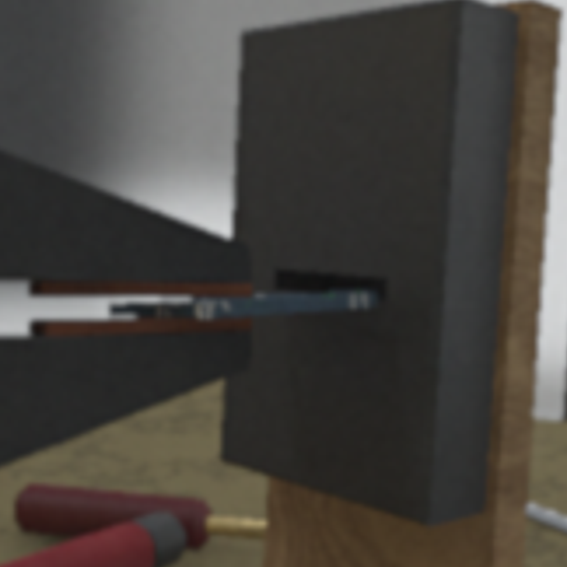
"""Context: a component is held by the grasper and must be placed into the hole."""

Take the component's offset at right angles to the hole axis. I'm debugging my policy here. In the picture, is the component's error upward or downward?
Downward

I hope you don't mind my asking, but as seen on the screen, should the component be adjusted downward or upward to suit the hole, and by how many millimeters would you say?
Upward, 2.4 mm

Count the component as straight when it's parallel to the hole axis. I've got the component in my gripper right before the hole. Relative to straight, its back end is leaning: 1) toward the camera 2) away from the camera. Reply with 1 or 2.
2

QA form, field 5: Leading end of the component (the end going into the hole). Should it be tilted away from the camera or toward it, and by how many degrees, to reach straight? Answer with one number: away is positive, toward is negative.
5°

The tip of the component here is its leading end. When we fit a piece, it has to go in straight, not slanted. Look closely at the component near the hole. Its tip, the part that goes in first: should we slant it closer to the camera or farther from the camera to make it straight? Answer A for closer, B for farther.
B

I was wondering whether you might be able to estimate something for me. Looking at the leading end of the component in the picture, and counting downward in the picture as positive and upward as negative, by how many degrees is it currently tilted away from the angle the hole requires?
-3°

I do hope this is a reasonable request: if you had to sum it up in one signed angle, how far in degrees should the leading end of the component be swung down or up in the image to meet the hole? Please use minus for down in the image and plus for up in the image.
-3°

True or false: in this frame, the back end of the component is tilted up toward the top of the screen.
False

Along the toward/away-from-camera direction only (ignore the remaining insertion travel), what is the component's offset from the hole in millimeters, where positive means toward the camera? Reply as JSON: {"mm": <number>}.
{"mm": 1.9}

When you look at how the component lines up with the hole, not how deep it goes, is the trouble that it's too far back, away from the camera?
No

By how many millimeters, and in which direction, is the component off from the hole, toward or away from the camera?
1.9 mm toward the camera

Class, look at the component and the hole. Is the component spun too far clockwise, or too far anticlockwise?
anticlockwise

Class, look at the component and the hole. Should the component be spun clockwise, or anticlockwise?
clockwise

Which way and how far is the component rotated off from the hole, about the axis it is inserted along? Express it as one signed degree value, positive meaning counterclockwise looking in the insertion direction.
+5°
